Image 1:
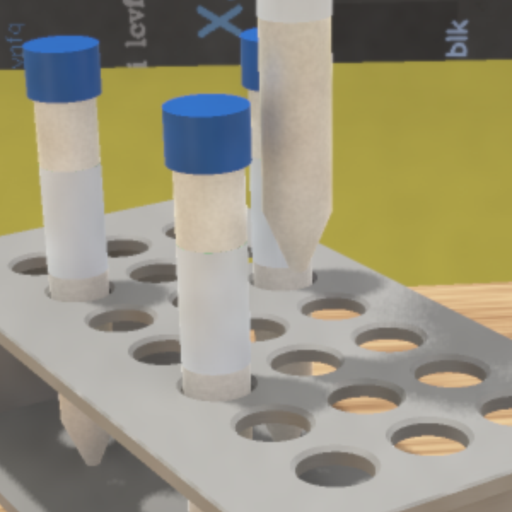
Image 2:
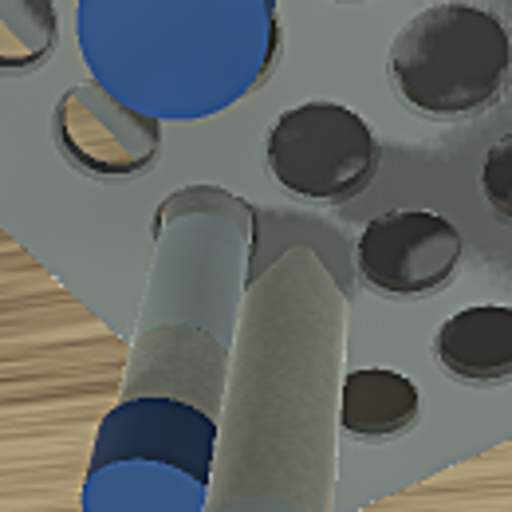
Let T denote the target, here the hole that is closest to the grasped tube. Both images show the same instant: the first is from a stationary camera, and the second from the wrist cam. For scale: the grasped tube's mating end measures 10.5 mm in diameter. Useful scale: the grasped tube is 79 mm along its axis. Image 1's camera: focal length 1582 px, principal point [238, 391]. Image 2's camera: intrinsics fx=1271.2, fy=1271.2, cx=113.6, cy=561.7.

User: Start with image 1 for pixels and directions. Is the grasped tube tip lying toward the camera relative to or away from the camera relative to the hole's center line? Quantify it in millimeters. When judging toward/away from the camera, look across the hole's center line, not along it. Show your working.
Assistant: Image 1: tip at [298, 269], hole at [305, 359]
Image 2: tip at [300, 255], hole at [319, 155]
Let g be the gap along the axis, d the offset away from image 1's camera, and s the offset to the right in image 1
s ≈ -0.9 mm
In image 1 it looks 13.9 mm out along the axis: 0.91 g + 0.41 d = 13.9
In image 2 it looks 9.7 mm out along the axis: 0.52 g - 0.84 d - 0.16 s = 9.7
Solving: g = 16.0 mm, d = -1.5 mm
Answer: 1.5 mm toward
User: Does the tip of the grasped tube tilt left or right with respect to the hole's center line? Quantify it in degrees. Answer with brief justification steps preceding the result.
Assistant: Tip at [298, 269]
30 mm back along its center line: [295, 75]
If it were straight, that would be at [295, 75]
The difference has a component of 0.0 px left
At about 6.89 px/mm, that's 0.0 / 6.89 = 0.0 mm
Its rear end leans asin(0.0 / 30) = 0° that way
Answer: 0 degrees
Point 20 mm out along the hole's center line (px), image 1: [304, 240]
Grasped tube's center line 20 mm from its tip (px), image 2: [283, 388]
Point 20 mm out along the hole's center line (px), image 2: [306, 267]
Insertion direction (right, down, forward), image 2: [0.17, -0.75, 0.64]
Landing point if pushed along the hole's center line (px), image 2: [312, 168]
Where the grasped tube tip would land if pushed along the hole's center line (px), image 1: [299, 363]
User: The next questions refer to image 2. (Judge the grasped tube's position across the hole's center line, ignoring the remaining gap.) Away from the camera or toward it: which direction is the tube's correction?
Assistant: Toward the camera.
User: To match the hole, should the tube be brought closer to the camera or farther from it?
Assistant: Closer
